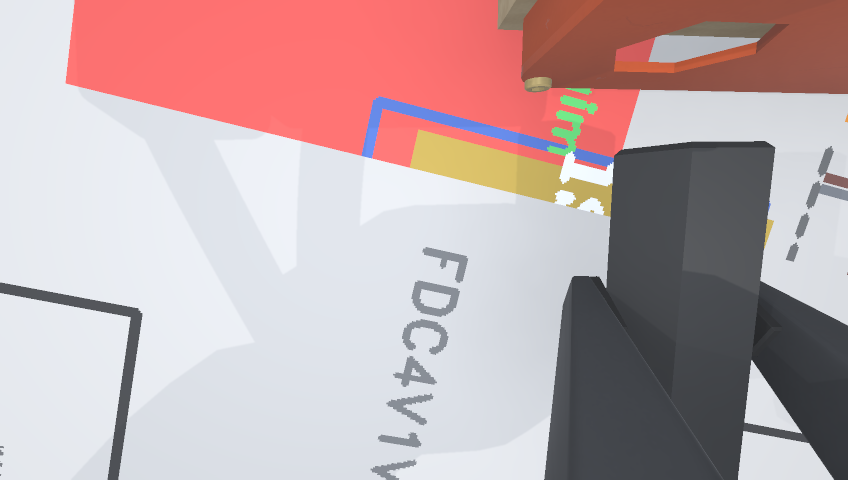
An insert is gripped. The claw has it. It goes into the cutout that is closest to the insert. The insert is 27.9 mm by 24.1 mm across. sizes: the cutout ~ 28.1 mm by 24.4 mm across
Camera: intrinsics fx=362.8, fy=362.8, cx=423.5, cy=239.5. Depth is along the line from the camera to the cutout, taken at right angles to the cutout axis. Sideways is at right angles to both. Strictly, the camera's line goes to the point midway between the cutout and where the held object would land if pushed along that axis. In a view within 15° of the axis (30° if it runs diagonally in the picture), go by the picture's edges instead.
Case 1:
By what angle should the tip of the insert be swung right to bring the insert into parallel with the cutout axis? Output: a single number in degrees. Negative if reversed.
1
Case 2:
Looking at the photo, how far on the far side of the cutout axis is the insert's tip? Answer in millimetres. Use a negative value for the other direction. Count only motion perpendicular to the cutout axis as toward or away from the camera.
2
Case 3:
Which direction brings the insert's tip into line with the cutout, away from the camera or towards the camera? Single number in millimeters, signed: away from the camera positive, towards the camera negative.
-2
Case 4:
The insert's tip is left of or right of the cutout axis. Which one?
right
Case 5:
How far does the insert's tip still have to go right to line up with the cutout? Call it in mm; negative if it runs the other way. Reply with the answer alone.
-1
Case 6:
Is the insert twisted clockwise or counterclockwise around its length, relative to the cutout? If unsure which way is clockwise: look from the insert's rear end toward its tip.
counterclockwise
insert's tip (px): (683, 149)
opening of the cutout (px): (687, 51)
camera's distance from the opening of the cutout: 9.3 cm
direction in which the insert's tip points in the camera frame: [-0.01, -0.99, -0.13]
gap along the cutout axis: 18 mm
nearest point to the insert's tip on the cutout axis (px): (678, 148)
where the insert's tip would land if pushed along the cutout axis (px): (692, 54)
